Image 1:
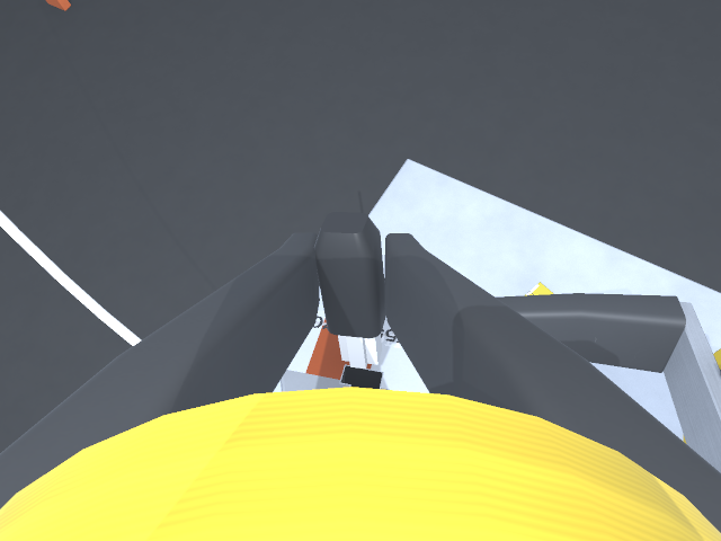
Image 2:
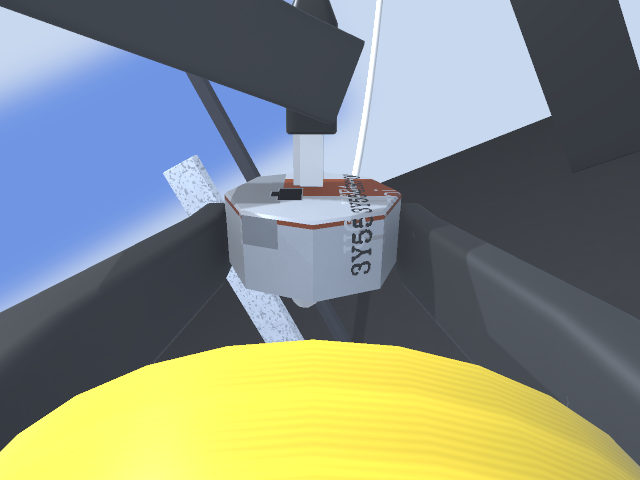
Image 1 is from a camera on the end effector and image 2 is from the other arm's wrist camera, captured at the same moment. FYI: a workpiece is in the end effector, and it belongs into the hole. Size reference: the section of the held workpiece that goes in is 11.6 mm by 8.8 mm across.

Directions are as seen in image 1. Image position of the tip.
[362, 355]

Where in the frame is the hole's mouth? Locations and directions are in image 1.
[361, 377]

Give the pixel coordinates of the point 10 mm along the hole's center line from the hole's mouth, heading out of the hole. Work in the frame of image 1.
[363, 356]

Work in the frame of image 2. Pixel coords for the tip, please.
[312, 184]

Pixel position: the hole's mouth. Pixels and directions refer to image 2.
[290, 194]

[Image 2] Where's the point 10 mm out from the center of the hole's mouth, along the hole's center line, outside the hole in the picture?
[289, 161]

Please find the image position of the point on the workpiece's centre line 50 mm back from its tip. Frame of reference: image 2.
[311, 5]

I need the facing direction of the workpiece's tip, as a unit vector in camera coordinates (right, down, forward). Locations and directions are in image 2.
[0.00, 0.97, 0.23]

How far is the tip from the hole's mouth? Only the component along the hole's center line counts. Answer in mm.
3 mm

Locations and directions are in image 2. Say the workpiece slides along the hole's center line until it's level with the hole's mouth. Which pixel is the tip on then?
[312, 192]

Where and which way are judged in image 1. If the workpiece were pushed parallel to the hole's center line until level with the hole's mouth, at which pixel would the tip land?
[361, 360]

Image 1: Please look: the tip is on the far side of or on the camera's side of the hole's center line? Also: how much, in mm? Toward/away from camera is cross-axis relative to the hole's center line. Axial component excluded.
far side, 7 mm

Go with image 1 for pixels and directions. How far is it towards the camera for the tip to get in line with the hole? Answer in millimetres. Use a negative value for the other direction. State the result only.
7

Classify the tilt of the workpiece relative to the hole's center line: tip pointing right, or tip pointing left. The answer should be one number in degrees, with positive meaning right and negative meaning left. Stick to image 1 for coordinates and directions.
8

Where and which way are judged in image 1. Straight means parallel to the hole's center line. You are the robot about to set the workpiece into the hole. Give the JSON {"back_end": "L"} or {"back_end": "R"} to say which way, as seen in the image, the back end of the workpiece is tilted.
{"back_end": "L"}

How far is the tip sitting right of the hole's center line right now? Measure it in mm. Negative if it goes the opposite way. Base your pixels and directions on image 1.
0

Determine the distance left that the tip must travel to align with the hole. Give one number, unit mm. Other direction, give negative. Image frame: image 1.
0

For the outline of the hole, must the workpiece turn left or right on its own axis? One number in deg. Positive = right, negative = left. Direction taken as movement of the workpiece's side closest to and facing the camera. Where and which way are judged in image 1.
2

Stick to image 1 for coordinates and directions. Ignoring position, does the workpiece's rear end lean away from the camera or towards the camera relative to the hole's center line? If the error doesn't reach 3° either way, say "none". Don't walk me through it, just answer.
none
